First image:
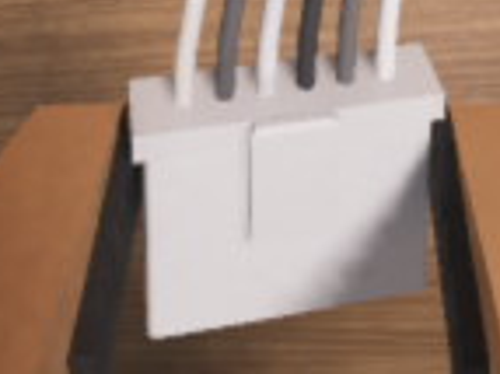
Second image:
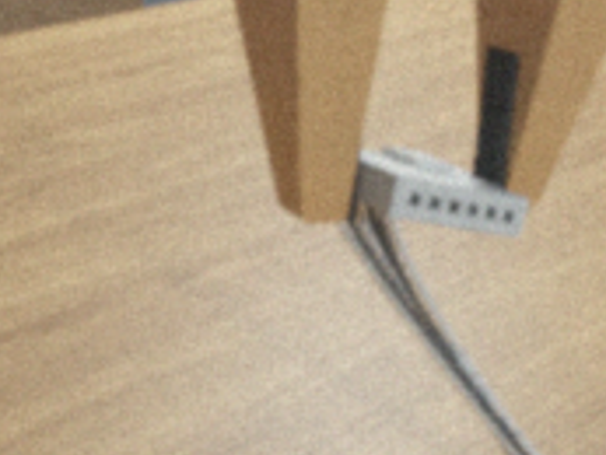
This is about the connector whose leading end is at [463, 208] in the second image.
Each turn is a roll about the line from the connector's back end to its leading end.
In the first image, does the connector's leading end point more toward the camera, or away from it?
away
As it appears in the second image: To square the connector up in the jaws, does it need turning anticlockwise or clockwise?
anticlockwise
